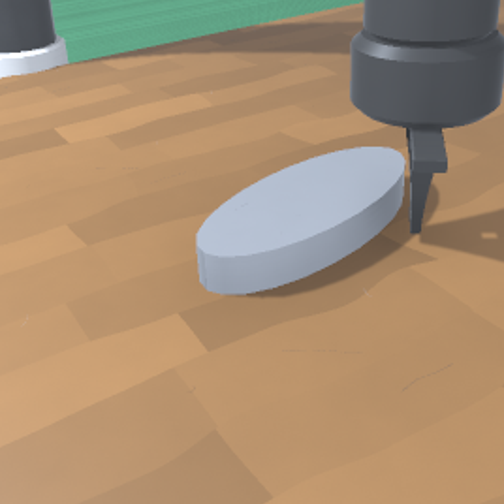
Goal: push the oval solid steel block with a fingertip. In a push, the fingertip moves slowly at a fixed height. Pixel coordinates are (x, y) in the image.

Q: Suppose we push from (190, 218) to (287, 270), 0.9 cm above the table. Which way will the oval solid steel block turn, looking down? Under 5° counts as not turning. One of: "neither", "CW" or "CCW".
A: CCW
